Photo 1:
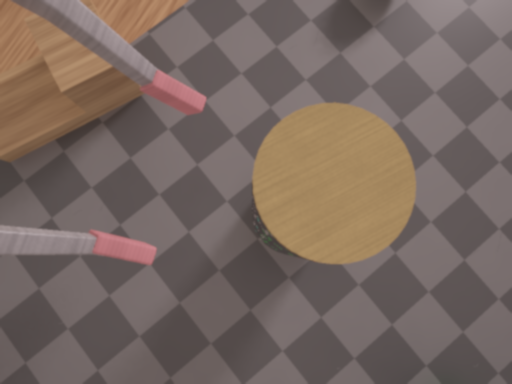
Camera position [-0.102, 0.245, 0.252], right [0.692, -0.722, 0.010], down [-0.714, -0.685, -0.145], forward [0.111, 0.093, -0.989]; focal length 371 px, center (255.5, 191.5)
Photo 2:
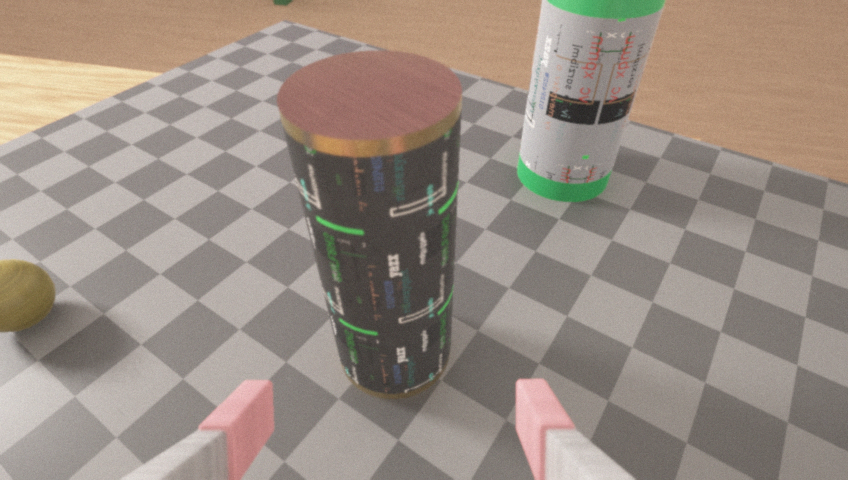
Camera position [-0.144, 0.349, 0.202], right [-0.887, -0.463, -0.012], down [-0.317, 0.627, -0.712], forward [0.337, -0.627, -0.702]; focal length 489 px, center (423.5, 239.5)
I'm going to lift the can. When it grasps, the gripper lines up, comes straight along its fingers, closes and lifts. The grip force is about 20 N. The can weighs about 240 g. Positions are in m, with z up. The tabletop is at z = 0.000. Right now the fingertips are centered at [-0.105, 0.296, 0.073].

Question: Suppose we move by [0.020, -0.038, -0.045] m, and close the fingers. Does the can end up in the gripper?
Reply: No

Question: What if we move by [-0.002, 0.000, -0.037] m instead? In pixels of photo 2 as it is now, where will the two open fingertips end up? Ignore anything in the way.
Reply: [304, 462] and [508, 461]

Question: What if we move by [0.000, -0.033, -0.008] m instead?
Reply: [343, 334] and [547, 333]

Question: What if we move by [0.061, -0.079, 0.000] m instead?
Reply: [283, 187] and [443, 186]

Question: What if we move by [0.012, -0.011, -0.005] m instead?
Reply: [270, 367] and [490, 366]
